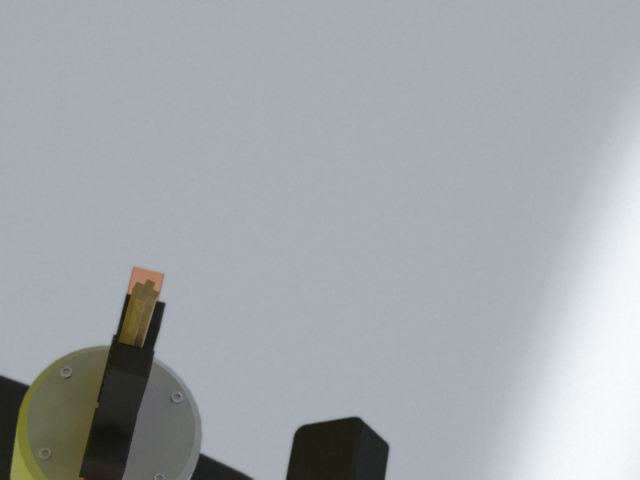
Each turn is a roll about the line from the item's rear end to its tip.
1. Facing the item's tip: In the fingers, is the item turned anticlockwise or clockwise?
Clockwise
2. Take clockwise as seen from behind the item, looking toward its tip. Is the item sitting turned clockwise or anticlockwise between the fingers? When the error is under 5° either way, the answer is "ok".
Anticlockwise
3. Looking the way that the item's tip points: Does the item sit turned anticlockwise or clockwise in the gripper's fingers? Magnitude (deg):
Anticlockwise, 15.3°
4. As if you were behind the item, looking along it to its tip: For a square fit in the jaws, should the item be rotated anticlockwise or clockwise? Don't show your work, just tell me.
Clockwise
